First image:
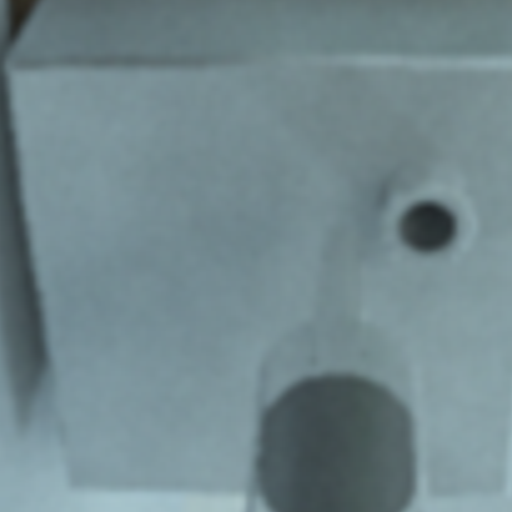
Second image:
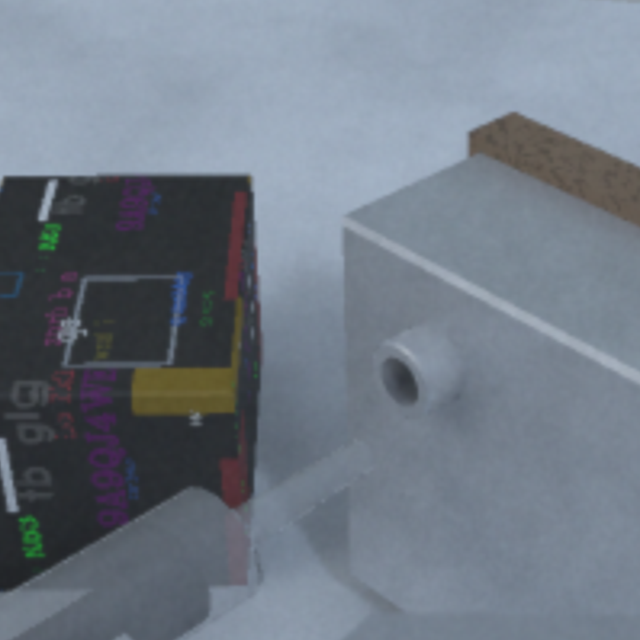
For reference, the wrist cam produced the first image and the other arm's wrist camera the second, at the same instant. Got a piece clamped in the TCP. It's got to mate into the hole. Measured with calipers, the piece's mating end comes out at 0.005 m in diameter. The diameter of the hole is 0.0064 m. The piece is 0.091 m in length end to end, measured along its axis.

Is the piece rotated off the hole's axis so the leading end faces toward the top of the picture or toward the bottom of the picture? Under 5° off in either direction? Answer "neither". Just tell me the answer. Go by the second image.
neither

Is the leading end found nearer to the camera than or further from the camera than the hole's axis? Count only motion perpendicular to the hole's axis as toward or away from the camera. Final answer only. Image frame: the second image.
Further

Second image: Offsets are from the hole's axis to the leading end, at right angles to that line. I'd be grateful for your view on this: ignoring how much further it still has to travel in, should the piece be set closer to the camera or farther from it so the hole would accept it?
closer

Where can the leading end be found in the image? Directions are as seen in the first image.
x=342, y=240

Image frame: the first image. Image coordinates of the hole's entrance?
x=427, y=227

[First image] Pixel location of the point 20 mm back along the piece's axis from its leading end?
x=339, y=362

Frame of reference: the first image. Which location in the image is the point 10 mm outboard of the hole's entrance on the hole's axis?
x=432, y=278

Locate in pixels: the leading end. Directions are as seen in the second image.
x=363, y=454

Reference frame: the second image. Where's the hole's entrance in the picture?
x=399, y=382

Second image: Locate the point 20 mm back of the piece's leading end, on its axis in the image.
x=237, y=532

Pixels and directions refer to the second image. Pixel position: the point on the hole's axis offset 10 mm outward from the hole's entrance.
x=336, y=416

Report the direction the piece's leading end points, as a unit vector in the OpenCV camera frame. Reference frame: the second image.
[0.67, -0.44, 0.59]

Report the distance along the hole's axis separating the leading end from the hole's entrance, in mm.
4.8

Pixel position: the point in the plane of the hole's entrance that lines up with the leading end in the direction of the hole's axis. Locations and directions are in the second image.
x=392, y=437

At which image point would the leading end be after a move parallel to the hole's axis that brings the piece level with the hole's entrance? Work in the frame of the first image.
x=342, y=216

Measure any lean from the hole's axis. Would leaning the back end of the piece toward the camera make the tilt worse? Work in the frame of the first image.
No

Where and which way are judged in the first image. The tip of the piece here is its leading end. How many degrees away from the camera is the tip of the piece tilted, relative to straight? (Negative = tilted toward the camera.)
-2°
